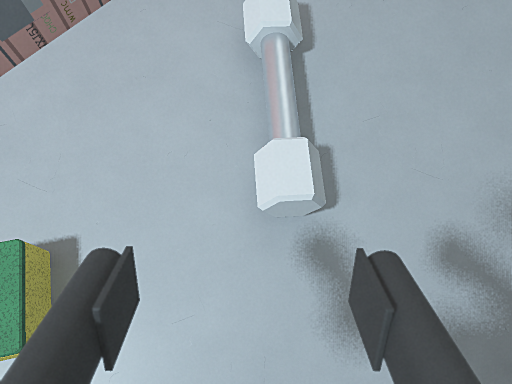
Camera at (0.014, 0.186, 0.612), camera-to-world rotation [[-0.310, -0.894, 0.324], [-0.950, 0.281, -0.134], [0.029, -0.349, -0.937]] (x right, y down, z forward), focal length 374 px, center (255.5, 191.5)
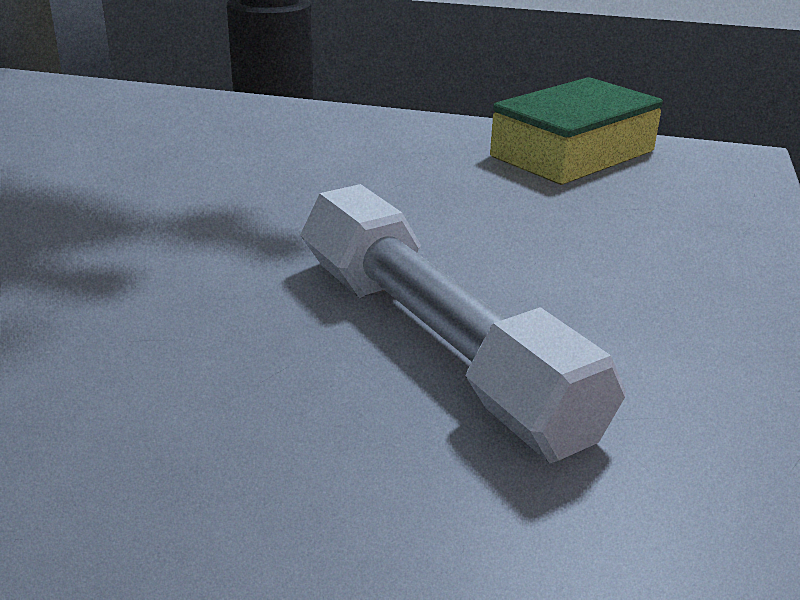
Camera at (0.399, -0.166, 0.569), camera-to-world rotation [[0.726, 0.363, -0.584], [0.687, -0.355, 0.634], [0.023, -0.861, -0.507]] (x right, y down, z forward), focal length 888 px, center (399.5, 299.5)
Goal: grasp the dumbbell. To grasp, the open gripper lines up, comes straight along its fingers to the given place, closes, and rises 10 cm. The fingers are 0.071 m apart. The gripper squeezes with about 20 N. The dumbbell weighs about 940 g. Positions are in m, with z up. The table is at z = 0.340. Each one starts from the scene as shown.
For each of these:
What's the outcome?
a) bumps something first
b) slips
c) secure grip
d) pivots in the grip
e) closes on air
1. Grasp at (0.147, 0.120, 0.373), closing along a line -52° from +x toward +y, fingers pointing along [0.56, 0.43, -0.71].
a
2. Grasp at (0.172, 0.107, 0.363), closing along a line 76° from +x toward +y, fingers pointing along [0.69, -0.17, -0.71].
c
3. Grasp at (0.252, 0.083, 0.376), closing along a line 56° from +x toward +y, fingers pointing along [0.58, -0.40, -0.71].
b
